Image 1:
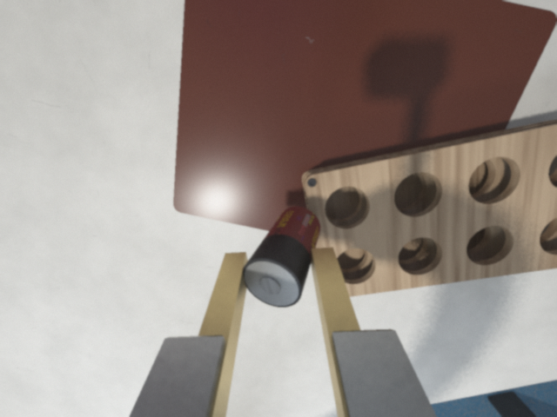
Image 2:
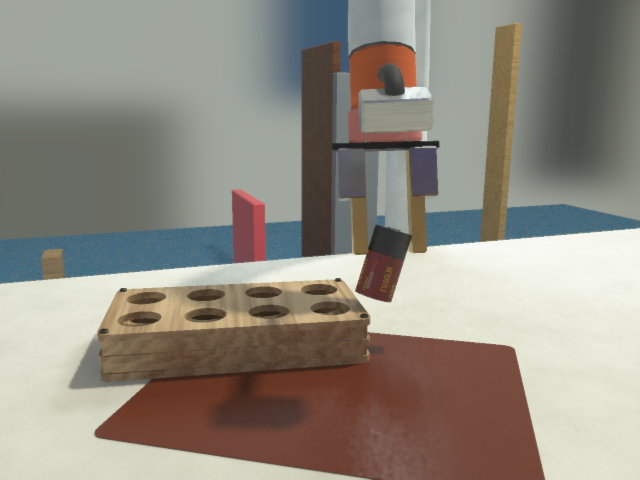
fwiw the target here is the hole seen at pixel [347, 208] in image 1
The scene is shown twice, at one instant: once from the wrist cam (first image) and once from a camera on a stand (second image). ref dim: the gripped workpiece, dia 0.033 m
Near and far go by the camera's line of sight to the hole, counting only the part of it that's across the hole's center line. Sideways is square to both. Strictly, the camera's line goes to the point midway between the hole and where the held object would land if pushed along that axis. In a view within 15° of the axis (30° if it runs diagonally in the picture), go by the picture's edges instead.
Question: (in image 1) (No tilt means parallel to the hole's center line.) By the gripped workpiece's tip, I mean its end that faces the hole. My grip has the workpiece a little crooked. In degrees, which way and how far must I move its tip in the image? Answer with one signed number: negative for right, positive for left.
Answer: 19.3°

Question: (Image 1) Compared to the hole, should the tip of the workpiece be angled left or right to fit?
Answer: Left.

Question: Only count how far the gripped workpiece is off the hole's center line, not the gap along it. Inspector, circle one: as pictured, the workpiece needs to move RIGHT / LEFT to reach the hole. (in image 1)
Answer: Right

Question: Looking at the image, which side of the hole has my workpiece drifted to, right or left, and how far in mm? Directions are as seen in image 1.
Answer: Left, 38.4 mm

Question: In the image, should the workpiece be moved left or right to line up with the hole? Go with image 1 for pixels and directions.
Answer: Right
